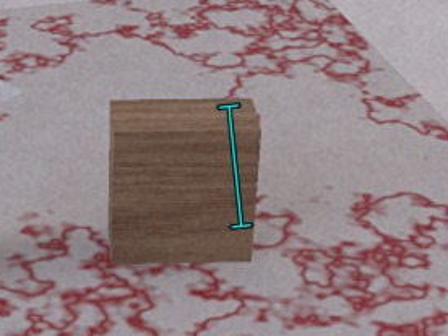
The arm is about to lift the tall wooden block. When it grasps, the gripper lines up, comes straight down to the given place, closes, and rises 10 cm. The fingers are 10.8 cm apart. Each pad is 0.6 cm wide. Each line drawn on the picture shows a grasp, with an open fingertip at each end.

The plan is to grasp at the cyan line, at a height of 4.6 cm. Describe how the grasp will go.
It's held firmly, and lifts cleanly.
